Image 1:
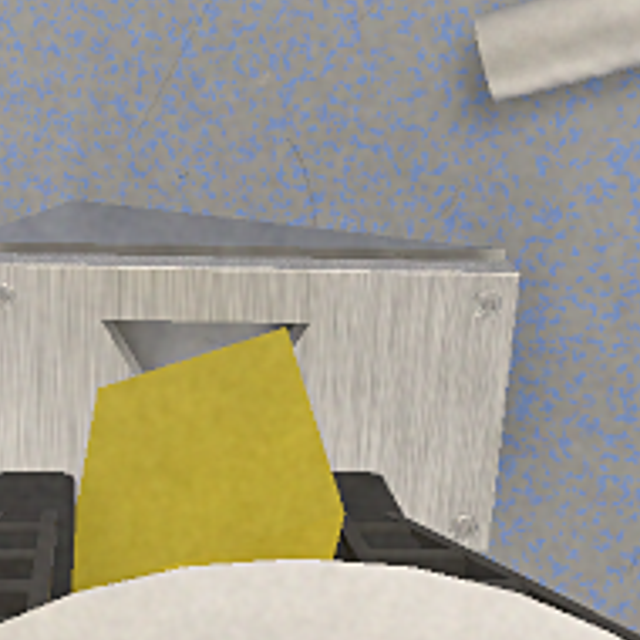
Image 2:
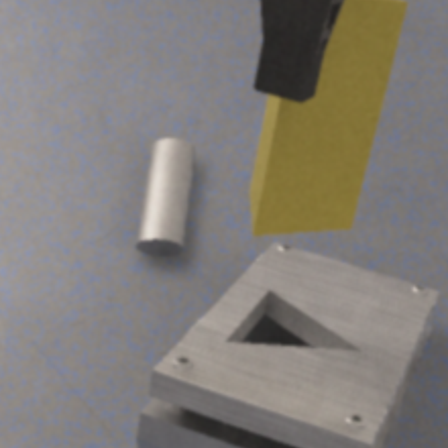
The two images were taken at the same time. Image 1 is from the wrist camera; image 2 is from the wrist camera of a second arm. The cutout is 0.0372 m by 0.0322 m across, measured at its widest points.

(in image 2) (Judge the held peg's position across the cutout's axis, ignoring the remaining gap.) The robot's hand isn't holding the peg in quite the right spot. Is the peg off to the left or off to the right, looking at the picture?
It's off to the left.
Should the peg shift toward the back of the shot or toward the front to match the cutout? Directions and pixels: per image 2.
Toward the front
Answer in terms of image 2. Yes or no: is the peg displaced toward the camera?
No
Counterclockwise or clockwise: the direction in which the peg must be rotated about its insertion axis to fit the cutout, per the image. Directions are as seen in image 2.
clockwise
